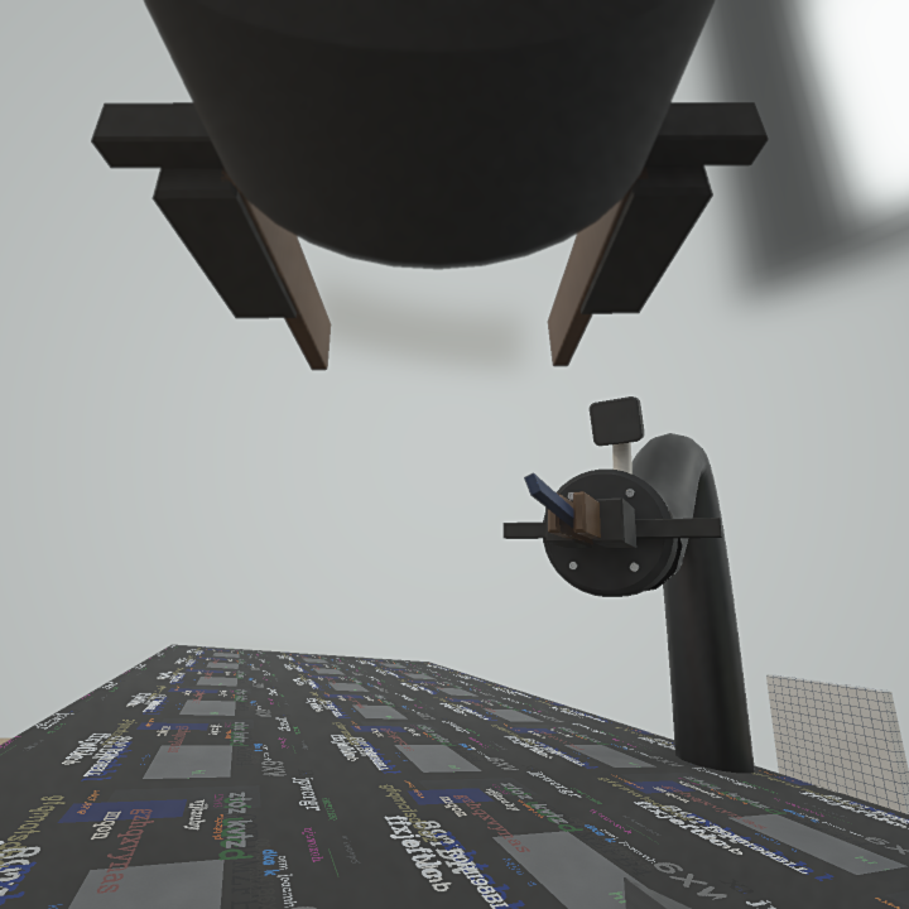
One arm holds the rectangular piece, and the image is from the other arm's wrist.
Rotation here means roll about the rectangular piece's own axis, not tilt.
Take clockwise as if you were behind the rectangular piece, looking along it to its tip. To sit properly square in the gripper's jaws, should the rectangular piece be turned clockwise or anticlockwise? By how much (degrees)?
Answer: anticlockwise, 23 degrees
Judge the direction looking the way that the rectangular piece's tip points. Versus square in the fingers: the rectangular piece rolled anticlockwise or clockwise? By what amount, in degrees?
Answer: clockwise, 23 degrees
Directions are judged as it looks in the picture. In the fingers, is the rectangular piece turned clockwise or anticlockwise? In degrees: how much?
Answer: anticlockwise, 23 degrees
